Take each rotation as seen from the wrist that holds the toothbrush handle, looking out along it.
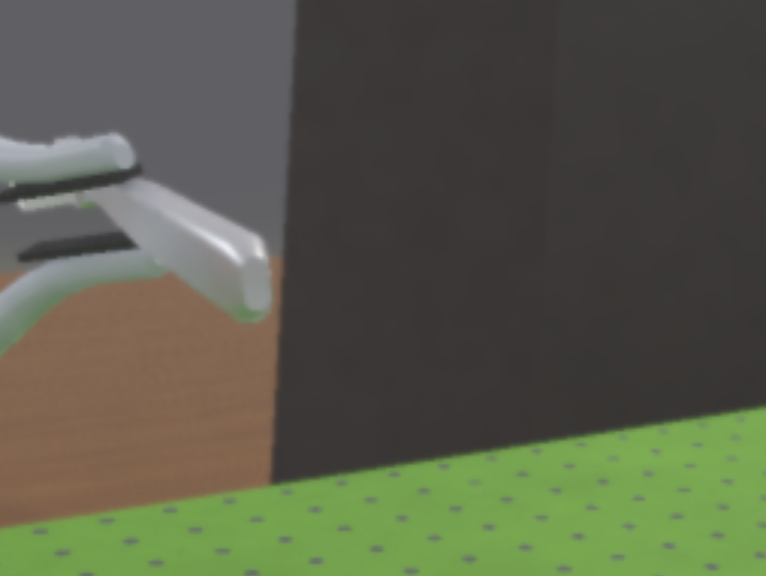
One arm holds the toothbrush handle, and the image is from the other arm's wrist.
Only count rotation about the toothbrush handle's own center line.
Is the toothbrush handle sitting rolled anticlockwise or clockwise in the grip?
anticlockwise
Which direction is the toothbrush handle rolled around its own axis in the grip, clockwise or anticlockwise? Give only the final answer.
anticlockwise
